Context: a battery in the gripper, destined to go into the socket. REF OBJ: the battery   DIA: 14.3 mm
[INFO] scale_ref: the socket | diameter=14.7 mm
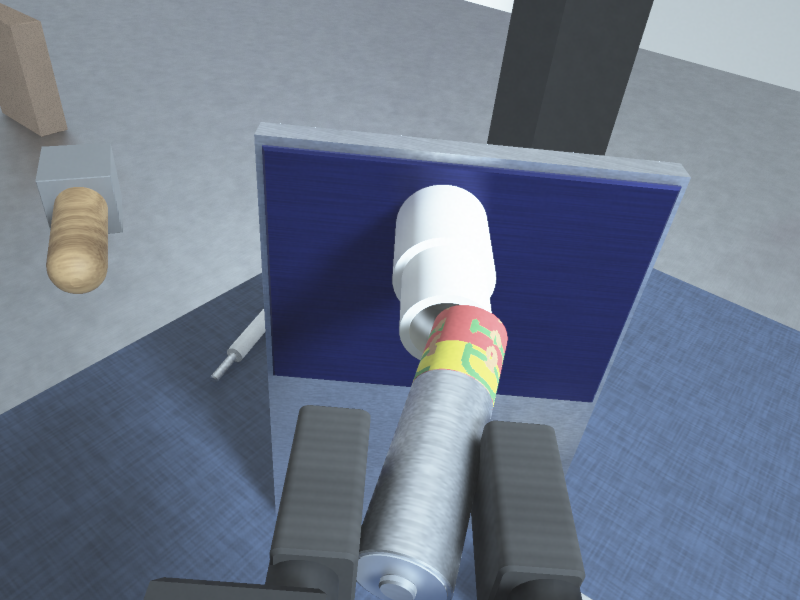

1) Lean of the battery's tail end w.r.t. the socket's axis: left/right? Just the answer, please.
left
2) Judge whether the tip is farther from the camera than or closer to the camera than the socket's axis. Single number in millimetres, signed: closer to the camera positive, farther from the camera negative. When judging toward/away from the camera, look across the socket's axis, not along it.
2.3
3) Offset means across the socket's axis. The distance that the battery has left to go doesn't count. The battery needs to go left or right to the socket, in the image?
Left
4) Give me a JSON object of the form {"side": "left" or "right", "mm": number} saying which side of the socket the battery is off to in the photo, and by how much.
{"side": "right", "mm": 4.6}
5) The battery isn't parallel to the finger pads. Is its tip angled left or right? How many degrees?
right, 14°
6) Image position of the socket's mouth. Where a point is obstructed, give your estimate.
[446, 331]
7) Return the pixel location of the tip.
[470, 332]
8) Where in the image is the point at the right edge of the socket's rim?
[483, 329]
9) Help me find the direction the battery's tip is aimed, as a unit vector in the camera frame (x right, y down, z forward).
[0.27, -0.62, 0.74]
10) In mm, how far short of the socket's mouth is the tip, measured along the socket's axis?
3.4 mm
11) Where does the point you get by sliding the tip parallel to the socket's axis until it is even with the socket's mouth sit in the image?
[469, 321]
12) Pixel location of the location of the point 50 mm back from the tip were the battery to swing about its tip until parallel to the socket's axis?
[493, 592]
